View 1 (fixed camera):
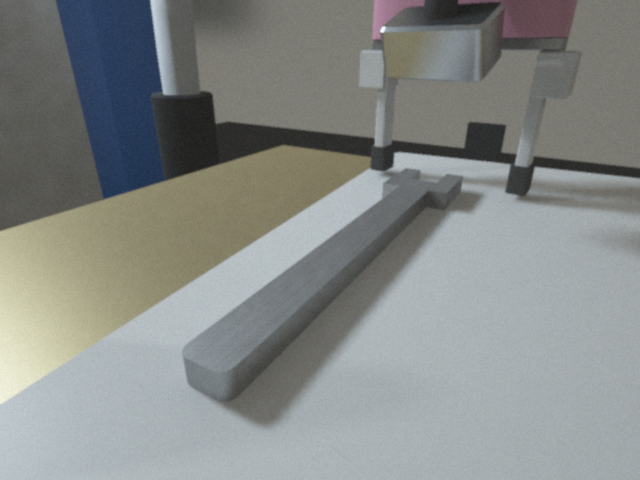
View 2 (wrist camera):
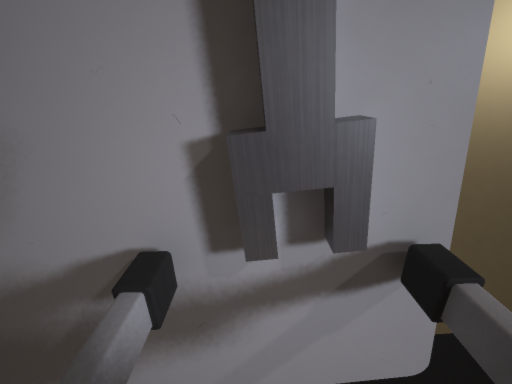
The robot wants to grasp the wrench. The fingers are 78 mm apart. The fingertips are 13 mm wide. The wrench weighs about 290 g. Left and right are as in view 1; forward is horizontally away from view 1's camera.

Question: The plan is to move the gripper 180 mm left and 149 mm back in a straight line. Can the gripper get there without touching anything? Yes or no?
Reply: No
